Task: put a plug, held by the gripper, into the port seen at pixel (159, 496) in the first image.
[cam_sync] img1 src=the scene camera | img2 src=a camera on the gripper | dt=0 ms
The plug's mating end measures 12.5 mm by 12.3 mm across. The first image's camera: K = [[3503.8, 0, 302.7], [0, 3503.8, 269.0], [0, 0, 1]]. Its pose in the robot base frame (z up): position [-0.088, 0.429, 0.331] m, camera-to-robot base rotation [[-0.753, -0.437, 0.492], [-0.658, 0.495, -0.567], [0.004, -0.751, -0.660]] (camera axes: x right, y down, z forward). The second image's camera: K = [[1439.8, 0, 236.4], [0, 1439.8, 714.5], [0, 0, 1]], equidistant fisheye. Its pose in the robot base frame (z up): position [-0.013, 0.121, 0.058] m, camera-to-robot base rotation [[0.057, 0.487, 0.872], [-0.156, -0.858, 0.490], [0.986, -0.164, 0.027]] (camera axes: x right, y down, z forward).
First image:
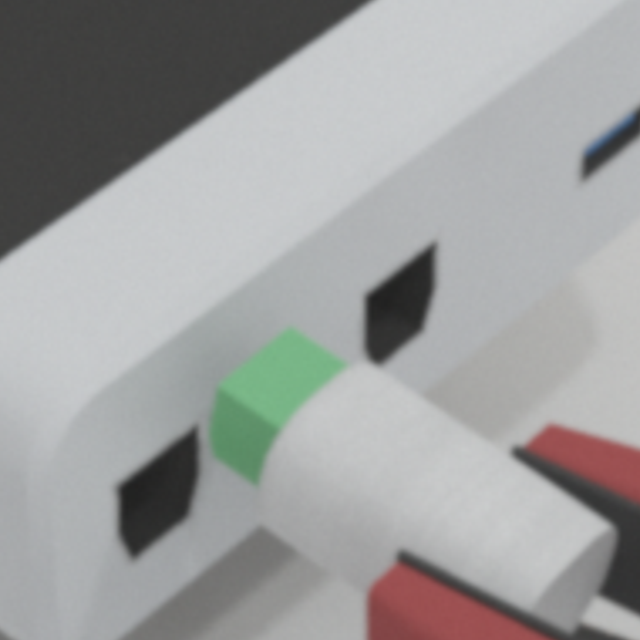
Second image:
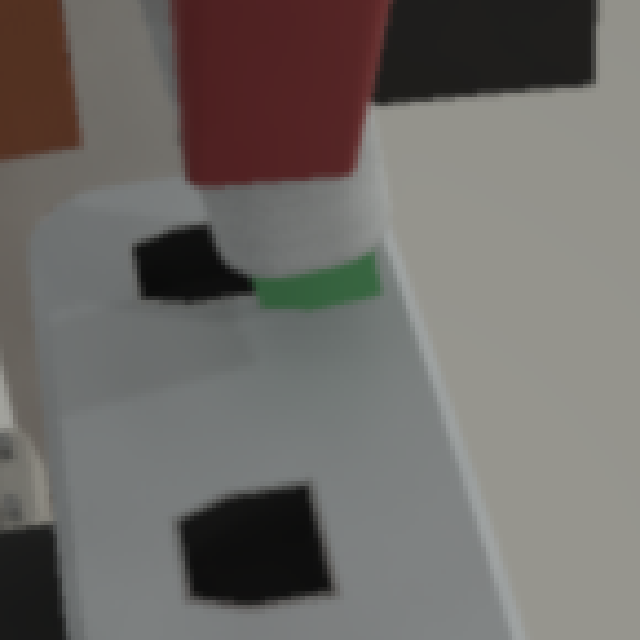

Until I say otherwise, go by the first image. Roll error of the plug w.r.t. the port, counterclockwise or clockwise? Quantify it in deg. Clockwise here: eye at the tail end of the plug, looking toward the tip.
clockwise, 2.5°
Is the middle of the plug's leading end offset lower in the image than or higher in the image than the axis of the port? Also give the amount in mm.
higher, 14 mm
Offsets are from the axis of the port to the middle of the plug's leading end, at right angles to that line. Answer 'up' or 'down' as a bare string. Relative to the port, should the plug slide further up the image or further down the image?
down
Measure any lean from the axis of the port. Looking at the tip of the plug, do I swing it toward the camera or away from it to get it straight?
Away
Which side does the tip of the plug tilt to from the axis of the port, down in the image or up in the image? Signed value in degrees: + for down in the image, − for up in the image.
-2.6
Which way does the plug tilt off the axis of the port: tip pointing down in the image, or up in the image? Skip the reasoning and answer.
up
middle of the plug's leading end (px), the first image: [245, 395]
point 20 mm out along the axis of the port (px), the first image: [300, 587]
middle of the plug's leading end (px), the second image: [313, 266]
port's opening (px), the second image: [193, 263]
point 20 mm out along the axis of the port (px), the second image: [178, 121]
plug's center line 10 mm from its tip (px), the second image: [298, 201]
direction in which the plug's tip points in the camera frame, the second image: [0.20, 0.41, 0.89]
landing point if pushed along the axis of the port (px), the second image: [314, 299]
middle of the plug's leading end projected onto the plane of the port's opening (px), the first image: [211, 374]
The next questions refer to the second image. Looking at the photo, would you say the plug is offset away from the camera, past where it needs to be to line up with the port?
No
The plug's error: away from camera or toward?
Toward the camera.
